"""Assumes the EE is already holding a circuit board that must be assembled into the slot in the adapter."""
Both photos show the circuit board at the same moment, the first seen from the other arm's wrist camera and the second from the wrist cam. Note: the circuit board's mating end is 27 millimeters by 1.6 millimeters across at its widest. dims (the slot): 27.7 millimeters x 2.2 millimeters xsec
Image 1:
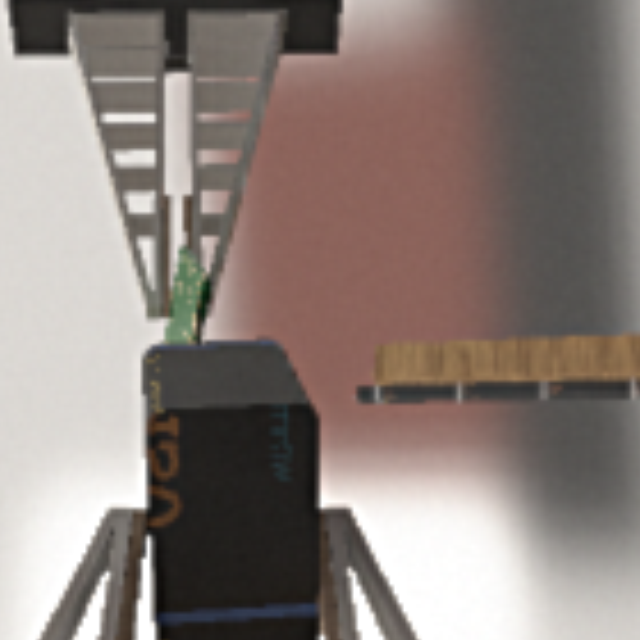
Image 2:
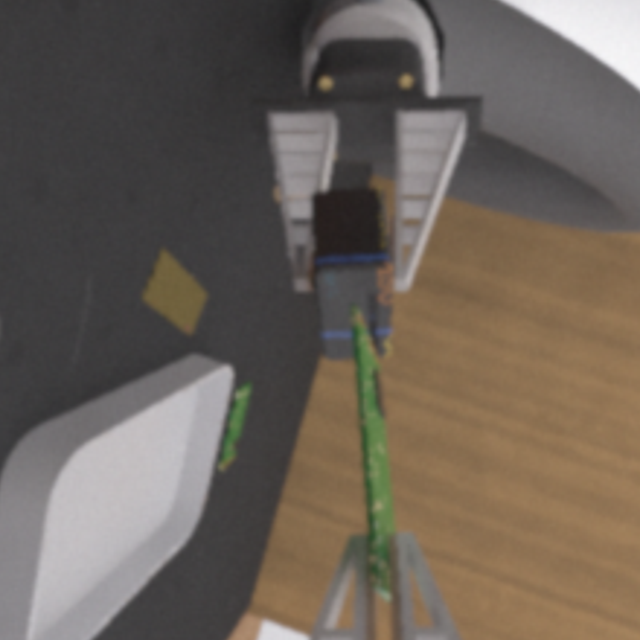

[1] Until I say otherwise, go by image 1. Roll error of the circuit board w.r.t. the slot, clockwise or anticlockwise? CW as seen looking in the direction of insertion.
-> anticlockwise
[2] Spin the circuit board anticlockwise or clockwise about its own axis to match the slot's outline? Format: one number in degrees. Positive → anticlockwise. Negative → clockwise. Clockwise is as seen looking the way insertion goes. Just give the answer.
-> -12
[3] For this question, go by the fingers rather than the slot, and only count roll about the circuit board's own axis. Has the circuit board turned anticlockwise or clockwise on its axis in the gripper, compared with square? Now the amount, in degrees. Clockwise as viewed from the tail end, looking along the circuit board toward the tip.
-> anticlockwise, 11 degrees
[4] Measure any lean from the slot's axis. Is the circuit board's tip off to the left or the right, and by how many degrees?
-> The right, 2°
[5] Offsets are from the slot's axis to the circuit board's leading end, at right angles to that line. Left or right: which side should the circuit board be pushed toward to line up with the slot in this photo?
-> left
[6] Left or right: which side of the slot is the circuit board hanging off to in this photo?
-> right
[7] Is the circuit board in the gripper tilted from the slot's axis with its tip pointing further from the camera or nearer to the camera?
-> nearer
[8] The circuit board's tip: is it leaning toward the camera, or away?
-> toward
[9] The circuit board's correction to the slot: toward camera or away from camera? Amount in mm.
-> Away from camera, 16.7 mm.
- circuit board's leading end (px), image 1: (194, 357)
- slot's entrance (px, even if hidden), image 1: (184, 493)
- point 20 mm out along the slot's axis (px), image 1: (178, 446)
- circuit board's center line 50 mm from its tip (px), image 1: (177, 313)
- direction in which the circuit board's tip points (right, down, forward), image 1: [0.10, 0.12, -0.99]
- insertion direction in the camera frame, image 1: [0.09, 0.21, -0.97]
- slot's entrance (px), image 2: (372, 325)
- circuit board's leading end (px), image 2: (365, 333)
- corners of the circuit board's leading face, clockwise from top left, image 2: (349, 304), (356, 303), (378, 358), (372, 359)
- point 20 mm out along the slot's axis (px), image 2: (377, 382)
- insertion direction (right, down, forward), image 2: [-0.06, -0.84, 0.55]
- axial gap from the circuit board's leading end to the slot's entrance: 16.0 mm
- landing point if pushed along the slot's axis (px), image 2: (361, 286)
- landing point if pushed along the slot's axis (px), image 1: (200, 387)
